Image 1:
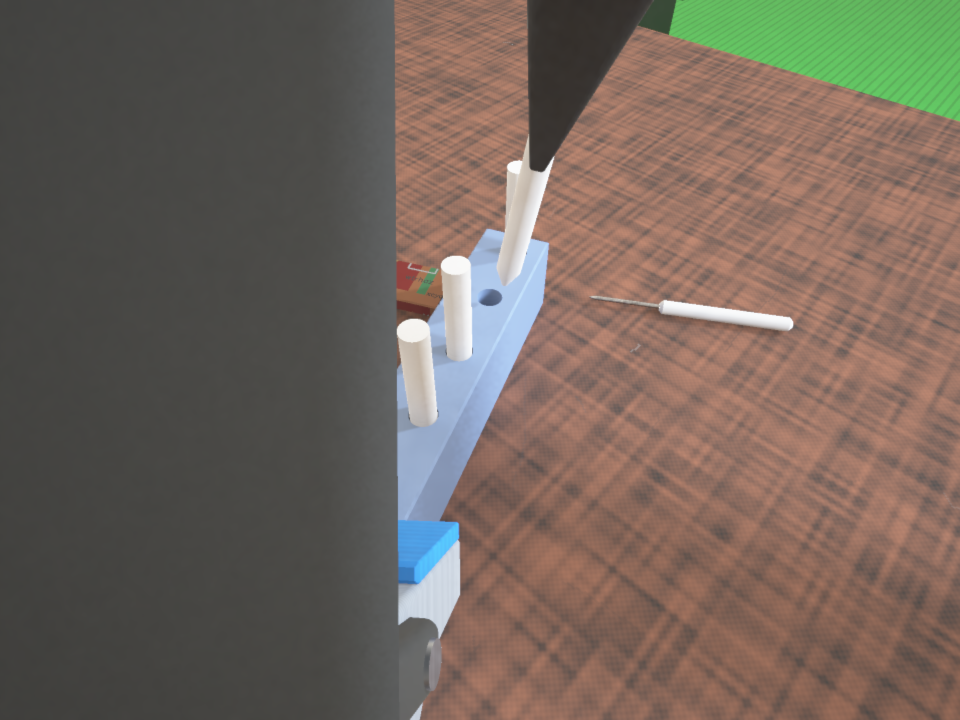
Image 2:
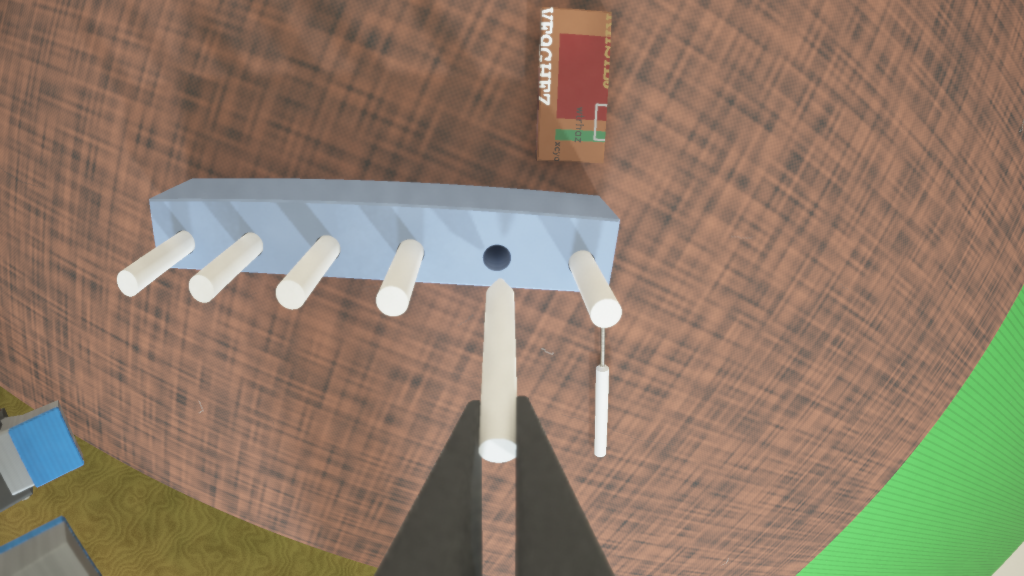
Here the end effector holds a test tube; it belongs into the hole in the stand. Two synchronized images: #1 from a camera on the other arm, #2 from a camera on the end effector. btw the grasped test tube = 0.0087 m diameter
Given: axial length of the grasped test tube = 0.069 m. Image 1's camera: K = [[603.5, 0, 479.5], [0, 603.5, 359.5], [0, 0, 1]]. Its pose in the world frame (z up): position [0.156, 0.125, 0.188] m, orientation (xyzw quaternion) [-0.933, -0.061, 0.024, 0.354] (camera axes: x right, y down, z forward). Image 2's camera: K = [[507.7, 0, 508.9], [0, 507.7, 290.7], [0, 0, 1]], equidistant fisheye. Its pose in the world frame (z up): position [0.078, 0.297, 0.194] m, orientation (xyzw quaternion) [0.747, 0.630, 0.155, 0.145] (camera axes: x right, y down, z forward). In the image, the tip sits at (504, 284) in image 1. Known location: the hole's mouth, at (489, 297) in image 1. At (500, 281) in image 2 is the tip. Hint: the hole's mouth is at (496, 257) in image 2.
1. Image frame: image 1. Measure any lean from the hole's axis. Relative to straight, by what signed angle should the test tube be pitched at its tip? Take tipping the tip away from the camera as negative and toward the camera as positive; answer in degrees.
+5°
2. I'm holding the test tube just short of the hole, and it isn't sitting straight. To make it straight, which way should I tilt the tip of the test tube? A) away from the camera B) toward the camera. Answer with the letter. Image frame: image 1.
B
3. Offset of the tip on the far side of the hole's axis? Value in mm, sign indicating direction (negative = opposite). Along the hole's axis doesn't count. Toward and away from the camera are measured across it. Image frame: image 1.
-1
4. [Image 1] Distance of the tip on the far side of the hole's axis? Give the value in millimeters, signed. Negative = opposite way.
-1
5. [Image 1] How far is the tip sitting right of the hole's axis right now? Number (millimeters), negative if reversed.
5
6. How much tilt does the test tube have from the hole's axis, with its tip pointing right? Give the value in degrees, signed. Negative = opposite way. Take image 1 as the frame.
-9
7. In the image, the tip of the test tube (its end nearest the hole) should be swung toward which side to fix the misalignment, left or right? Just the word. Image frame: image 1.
right
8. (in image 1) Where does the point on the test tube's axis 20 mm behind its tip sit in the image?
(515, 243)
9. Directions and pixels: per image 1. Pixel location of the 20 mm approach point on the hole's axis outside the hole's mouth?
(490, 254)
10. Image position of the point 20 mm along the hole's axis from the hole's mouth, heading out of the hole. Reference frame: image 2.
(498, 281)
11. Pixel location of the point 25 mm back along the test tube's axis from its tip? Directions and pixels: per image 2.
(499, 328)
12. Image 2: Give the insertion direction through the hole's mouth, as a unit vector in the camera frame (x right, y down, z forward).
[-0.05, -0.41, 0.91]
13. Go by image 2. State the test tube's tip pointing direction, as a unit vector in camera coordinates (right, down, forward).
[-0.01, -0.56, 0.83]
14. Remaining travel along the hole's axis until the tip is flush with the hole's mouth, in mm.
7 mm
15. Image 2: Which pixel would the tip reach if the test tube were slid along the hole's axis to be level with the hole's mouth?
(499, 272)
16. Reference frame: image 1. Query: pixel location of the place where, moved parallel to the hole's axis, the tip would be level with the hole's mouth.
(504, 298)
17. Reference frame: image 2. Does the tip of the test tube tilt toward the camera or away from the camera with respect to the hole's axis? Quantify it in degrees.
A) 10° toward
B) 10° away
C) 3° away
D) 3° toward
A
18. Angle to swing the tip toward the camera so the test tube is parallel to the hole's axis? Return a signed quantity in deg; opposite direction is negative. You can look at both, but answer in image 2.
-10
